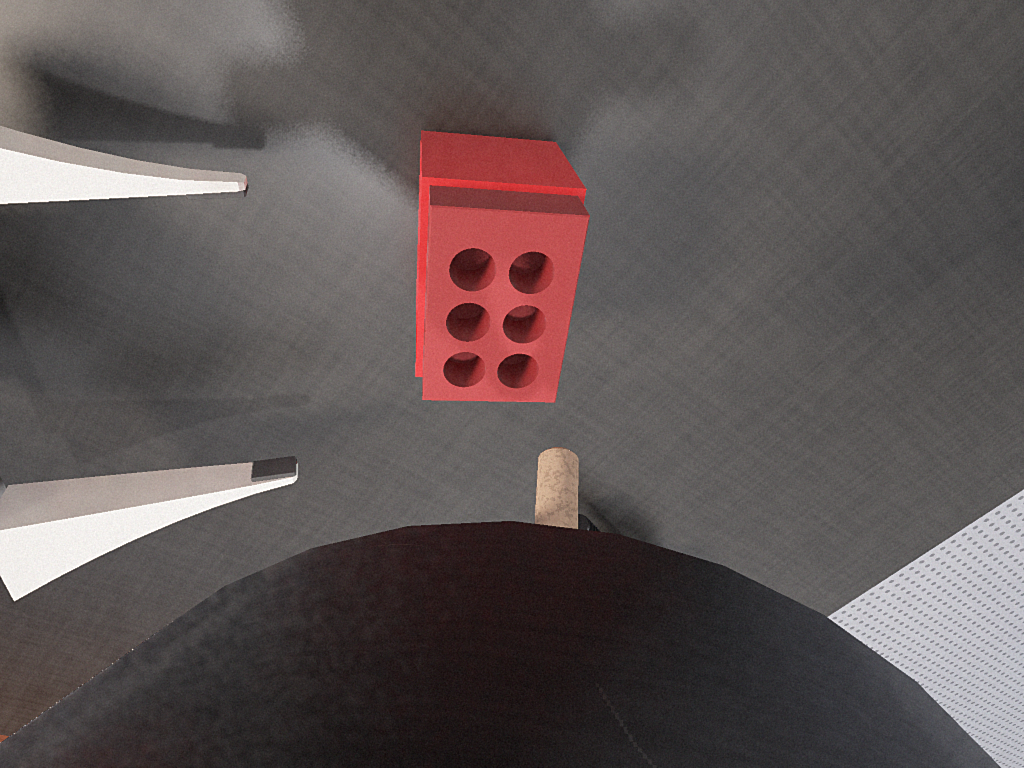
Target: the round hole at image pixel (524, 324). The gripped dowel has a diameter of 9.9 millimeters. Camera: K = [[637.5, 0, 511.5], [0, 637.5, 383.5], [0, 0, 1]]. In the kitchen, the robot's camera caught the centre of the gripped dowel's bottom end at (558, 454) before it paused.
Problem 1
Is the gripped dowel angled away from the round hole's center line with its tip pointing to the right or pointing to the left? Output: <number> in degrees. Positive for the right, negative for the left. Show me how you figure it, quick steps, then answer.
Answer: Tip at (558, 454)
10 mm back along its center line: (557, 489)
If it were straight, that would be at (566, 483)
The difference has a component of 10.2 px to the left
At about 4.21 px/mm, that's 10.2 / 4.21 = 2.4 mm
Its back end leans asin(2.4 / 10) = 14° that way, so its tip points to the right
Answer: 14
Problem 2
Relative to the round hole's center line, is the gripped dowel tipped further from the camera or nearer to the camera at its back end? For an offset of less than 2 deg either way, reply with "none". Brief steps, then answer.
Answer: If it were straight, the gripped dowel would be seen about 43° from end-on
It's seen about 55° from end-on
Its back end leans 55 - 43 = 12° further from the camera, so its tip points nearer to the camera
Answer: further
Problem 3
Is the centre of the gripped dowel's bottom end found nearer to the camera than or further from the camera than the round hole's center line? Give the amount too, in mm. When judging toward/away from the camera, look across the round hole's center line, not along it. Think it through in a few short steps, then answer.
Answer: Tip at (558, 454), round hole at (524, 324)
Gap along the axis ≈ 36.5 mm
Pushed straight in, it lands at (536, 372)
Its miss has a component of 49.1 px further from the camera
Scale that way ≈ 2.91 px/mm
Offset = 49.1 / 2.91 = 16.9 mm
Answer: further, 16.9 mm
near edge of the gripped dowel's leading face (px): (555, 446)
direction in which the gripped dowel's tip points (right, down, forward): [0.08, -0.75, 0.65]
